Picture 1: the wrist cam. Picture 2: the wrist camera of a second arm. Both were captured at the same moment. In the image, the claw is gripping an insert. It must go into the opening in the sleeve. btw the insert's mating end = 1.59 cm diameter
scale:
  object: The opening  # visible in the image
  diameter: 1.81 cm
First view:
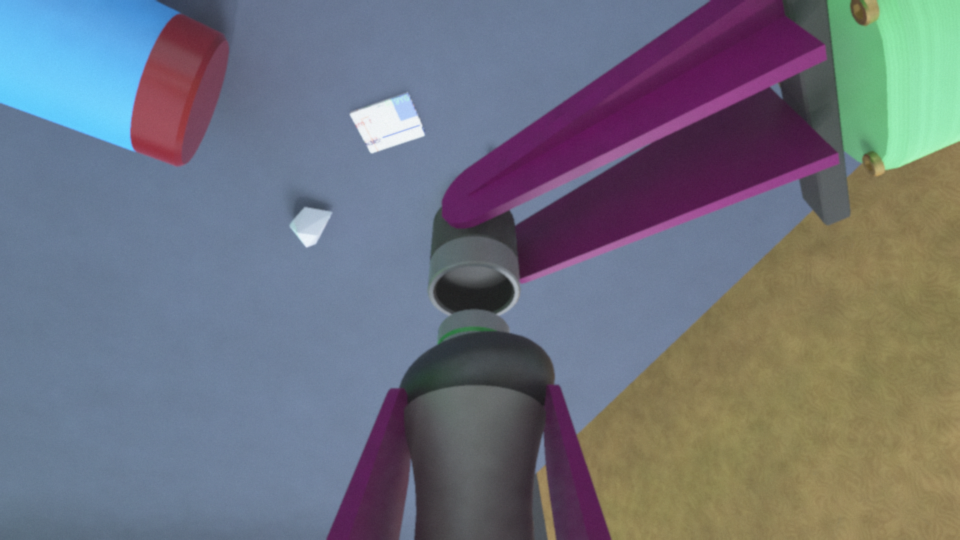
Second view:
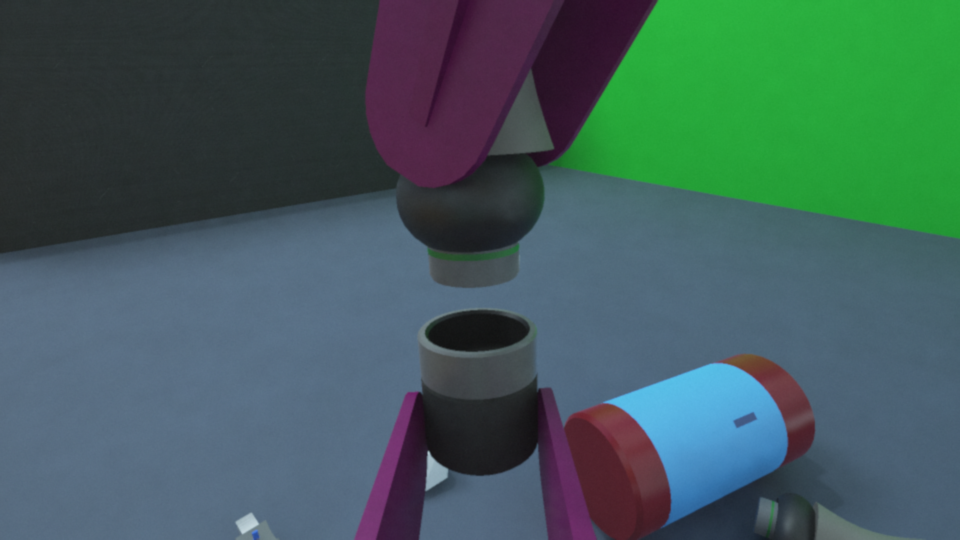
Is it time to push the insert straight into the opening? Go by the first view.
Yes. It's lined up and straight, so push it straight in.
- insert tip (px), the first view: (474, 330)
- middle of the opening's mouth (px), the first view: (474, 293)
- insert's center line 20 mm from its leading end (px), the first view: (474, 415)
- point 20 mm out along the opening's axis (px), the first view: (474, 368)
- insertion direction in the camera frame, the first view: [-0.01, -0.75, 0.67]
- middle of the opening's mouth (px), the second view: (477, 328)
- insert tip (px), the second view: (474, 274)
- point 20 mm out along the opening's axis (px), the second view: (472, 220)
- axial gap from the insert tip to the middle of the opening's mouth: 10 mm
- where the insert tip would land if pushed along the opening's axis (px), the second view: (477, 328)
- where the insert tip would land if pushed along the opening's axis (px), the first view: (474, 293)
